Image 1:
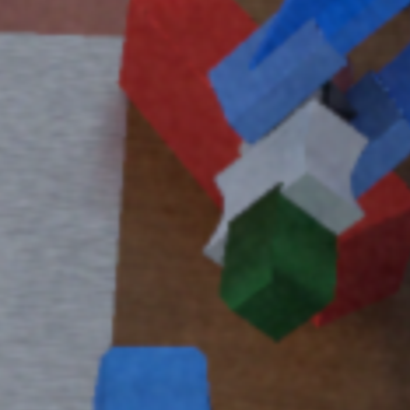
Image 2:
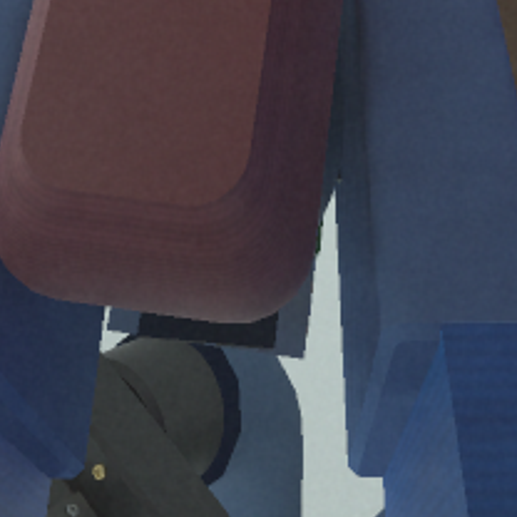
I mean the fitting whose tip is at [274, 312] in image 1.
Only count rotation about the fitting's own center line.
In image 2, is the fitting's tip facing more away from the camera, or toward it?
Away
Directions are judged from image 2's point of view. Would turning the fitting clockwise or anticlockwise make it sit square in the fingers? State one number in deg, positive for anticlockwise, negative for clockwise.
8
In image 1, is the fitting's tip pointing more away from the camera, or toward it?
Toward
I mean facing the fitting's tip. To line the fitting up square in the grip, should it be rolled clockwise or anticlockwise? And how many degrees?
8° clockwise
